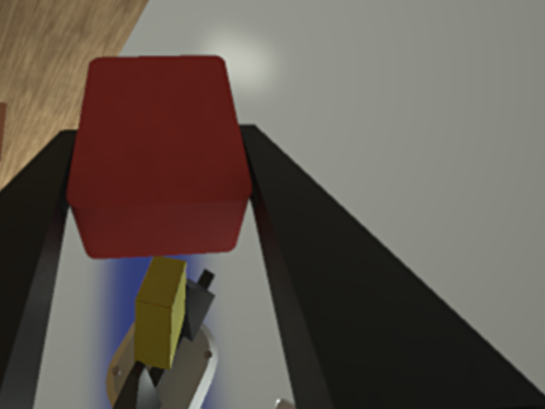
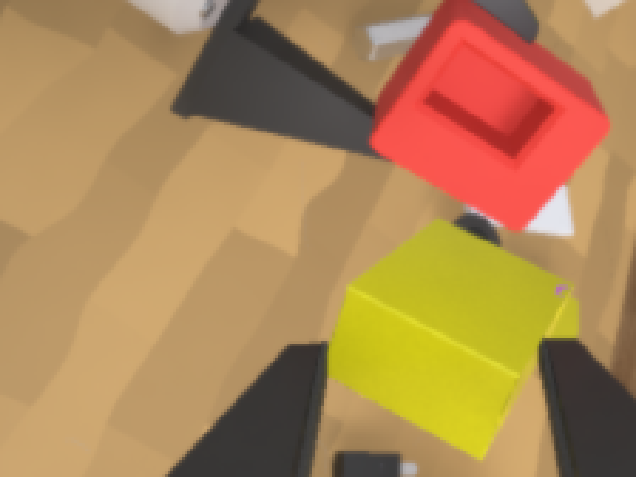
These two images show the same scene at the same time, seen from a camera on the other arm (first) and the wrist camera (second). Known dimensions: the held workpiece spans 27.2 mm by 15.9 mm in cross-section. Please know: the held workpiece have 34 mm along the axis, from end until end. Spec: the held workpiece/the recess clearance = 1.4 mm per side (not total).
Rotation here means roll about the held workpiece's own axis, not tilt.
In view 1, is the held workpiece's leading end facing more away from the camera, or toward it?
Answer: toward
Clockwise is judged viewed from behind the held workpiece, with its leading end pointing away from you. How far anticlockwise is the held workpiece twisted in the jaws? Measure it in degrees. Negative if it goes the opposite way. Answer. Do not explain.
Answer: -20
